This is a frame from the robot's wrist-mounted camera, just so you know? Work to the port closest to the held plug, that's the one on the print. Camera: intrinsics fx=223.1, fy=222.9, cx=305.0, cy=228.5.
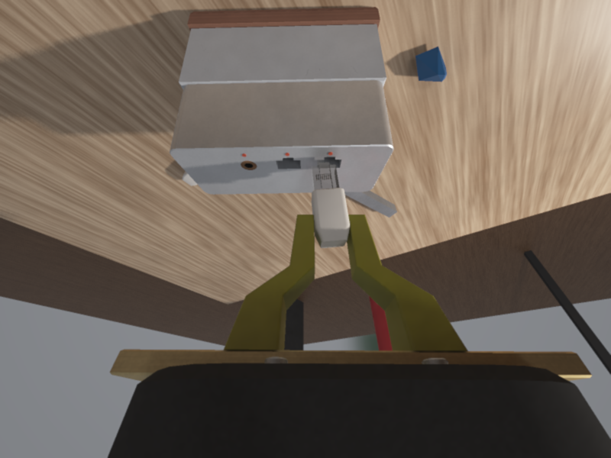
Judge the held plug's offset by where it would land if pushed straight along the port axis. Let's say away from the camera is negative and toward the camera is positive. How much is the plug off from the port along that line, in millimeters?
+2 mm

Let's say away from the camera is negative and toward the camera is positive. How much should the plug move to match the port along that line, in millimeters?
-2 mm

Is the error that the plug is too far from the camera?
No

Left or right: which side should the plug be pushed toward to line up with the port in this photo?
right

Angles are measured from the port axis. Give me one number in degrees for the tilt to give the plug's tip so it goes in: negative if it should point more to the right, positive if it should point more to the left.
-4°

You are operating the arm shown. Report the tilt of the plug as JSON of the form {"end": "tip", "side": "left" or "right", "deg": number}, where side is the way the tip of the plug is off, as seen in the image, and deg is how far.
{"end": "tip", "side": "left", "deg": 4}
